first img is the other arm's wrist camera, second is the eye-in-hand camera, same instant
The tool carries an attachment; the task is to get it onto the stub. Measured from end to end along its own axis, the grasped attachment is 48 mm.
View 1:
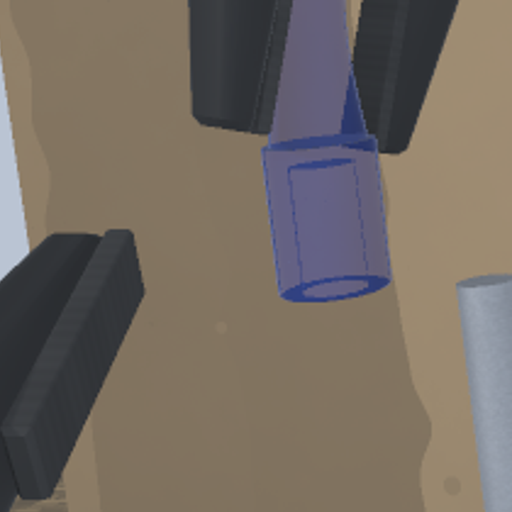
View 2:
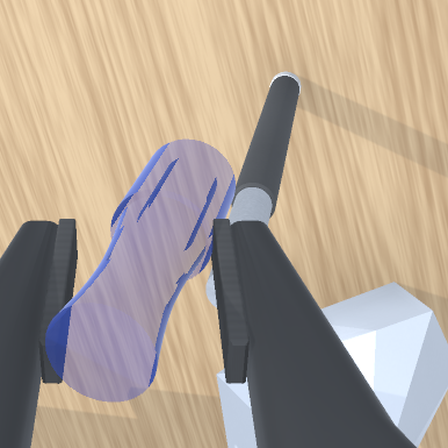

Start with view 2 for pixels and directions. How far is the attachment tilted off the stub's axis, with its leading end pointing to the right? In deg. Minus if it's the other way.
1
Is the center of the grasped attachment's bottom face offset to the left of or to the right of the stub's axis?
Left
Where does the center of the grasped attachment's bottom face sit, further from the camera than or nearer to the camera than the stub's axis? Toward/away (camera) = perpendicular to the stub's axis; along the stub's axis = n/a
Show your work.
View 2: leading end at [190, 181], stub at [229, 291]
View 1: leading end at [335, 288], stub at [486, 280]
Let g be the gap along the axis, d the offset away from view 2's camera, and s the offset to the right in view 2
s ≈ -12.7 mm
In view 2 it looks -15.6 mm out along the axis: 0.5 g + 0.86 d + 0.08 s = -15.6
In view 1 it looks 1.6 mm out along the axis: 0.98 g - 0.14 d + 0.1 s = 1.6
Solving: g = 0.5 mm, d = -17.2 mm
Final answer: Nearer
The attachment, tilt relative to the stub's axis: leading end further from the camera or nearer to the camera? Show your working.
If it were straight, the attachment would be seen about 24° from end-on
It's seen about 27° from end-on
Its back end leans 27 - 24 = 3° further from the camera, so its leading end points nearer to the camera
Final answer: Nearer
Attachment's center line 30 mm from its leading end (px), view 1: [310, 70]
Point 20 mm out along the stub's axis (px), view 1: [468, 131]
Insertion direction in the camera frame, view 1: [0.12, 0.99, 0.06]
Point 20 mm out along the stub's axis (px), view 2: [211, 356]
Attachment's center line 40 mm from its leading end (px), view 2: [121, 313]
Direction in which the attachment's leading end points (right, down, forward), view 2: [0.26, -0.37, 0.89]
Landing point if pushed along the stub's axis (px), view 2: [191, 180]
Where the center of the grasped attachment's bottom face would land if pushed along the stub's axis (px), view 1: [336, 292]
